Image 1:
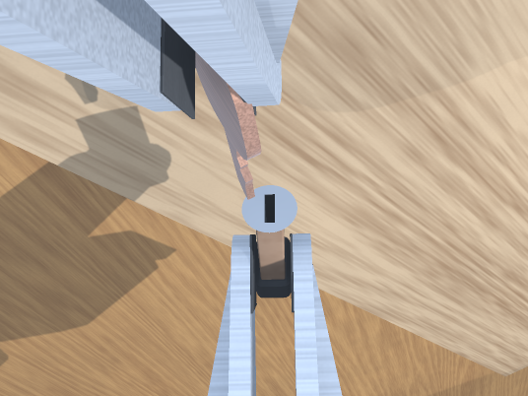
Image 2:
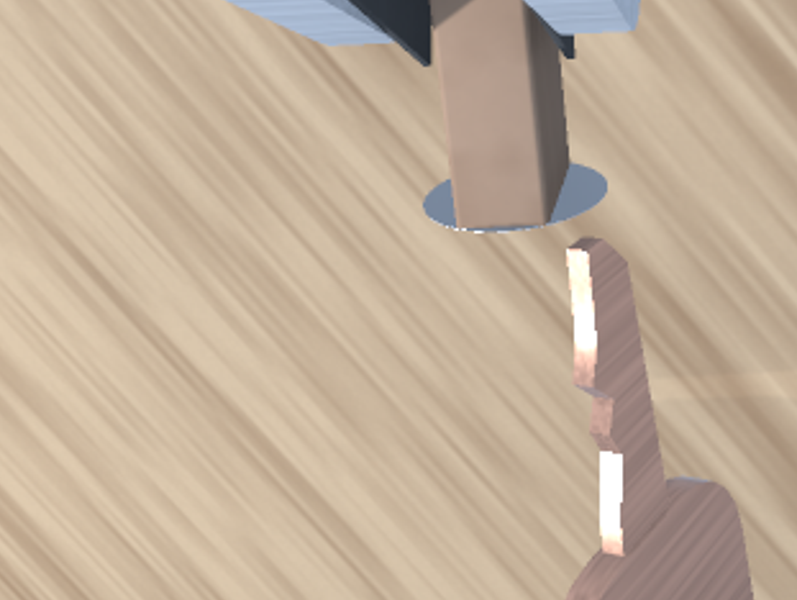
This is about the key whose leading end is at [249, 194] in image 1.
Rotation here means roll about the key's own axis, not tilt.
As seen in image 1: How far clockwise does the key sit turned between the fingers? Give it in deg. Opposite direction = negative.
-28
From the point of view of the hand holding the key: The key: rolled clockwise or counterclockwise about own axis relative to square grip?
Counterclockwise
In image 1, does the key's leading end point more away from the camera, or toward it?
Away
